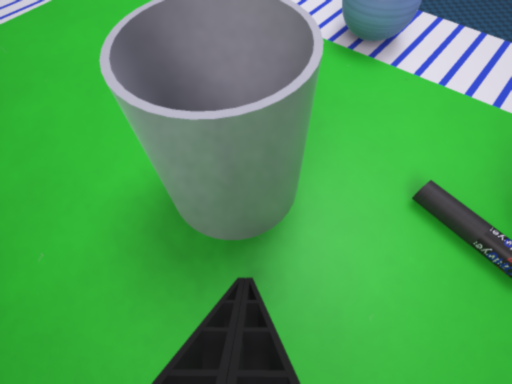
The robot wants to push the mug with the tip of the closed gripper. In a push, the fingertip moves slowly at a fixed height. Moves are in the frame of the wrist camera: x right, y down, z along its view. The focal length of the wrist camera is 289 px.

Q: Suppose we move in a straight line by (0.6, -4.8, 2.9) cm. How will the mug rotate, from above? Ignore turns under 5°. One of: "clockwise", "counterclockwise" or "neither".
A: counterclockwise

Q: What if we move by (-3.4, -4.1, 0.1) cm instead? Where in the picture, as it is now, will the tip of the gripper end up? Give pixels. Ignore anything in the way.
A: (180, 212)

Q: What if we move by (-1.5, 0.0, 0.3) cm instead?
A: (217, 289)

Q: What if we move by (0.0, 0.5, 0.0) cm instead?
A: (245, 301)
